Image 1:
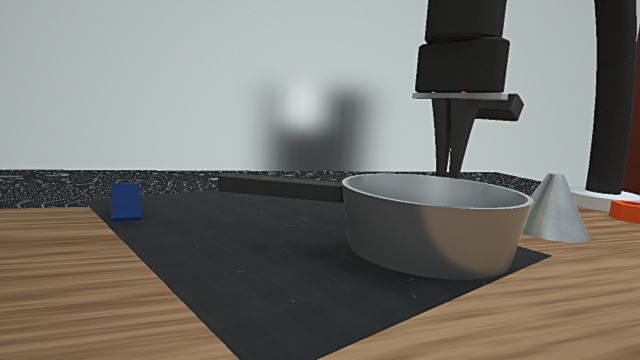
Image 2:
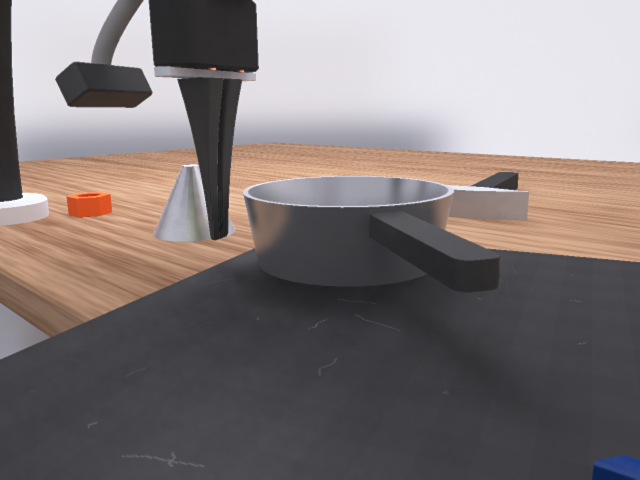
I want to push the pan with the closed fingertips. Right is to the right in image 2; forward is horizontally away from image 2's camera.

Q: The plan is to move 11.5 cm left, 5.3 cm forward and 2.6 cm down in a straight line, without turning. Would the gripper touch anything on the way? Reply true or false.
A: true
